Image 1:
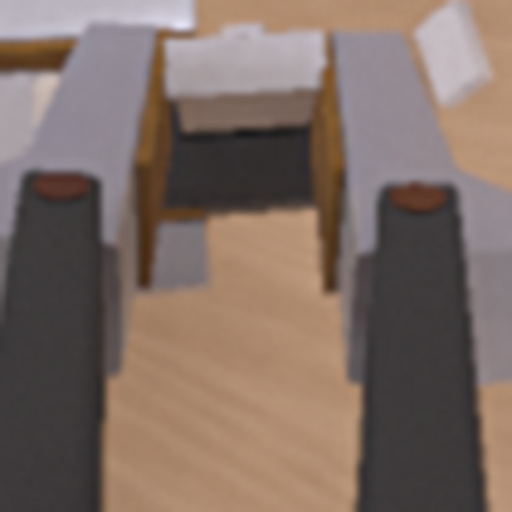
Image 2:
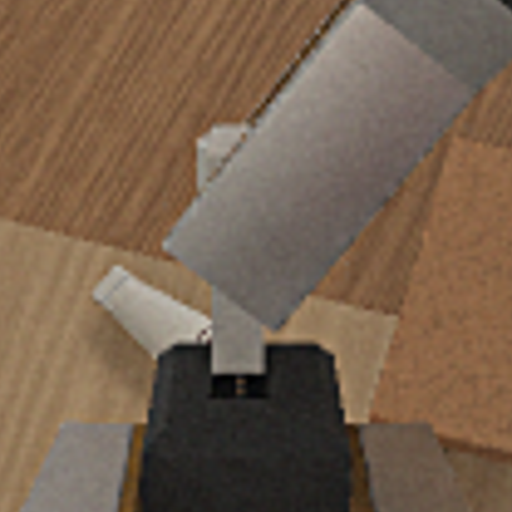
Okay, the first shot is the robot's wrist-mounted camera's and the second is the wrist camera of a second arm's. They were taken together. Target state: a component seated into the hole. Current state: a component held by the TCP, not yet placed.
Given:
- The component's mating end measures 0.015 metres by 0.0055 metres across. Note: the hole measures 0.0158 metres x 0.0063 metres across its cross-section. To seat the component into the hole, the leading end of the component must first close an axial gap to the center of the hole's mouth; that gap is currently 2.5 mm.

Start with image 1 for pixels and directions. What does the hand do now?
It's lined up and straight, so guide it straight in.

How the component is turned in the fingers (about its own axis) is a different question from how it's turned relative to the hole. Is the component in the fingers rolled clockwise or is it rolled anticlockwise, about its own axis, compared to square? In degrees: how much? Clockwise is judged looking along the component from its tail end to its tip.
Anticlockwise, 5.5 degrees

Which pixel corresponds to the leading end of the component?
(244, 105)

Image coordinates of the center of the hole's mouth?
(244, 110)

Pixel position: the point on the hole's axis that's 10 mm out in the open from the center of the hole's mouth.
(245, 95)

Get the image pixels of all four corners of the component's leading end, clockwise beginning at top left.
(181, 86), (305, 79), (308, 123), (183, 131)

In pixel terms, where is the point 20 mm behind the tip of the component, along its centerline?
(245, 71)

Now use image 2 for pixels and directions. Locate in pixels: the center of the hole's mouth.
(240, 372)

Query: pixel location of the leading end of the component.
(237, 351)

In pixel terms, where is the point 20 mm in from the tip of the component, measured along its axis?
(237, 175)

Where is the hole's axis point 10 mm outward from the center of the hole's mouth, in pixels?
(239, 287)

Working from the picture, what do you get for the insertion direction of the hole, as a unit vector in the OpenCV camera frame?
[0.00, 0.97, 0.23]

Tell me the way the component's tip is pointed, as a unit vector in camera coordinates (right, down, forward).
[0.00, 0.97, 0.23]

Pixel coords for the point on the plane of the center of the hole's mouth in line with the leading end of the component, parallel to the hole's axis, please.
(237, 372)

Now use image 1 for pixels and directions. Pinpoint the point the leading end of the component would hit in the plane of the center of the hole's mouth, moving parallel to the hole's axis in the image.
(244, 109)
